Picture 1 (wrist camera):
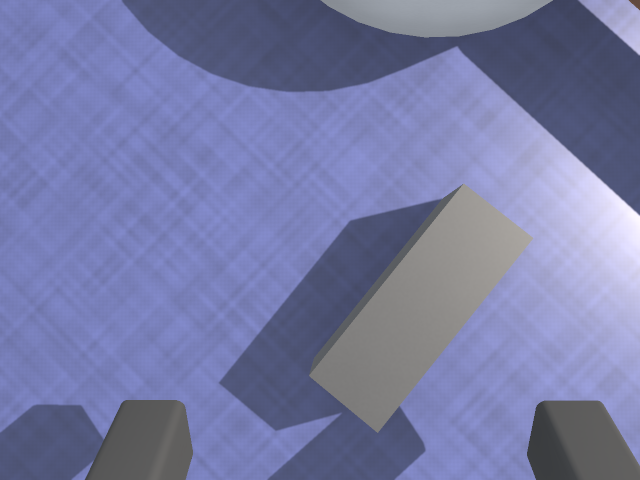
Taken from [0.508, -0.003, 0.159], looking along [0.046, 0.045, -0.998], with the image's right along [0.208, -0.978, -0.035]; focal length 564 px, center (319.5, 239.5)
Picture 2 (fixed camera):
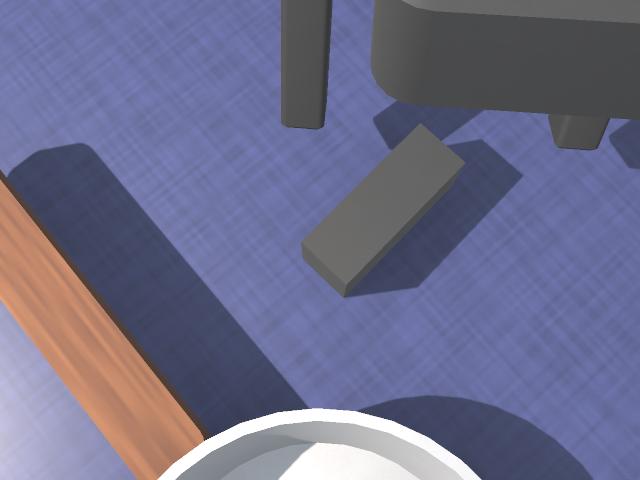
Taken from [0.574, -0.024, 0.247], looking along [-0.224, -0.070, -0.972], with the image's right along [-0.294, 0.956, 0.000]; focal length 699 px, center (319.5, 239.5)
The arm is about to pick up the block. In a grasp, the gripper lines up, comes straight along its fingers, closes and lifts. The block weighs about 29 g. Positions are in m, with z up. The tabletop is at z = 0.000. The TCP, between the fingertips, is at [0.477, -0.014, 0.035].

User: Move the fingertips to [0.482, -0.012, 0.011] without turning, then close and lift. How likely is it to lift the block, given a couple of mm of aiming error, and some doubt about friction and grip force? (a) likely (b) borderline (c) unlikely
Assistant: c
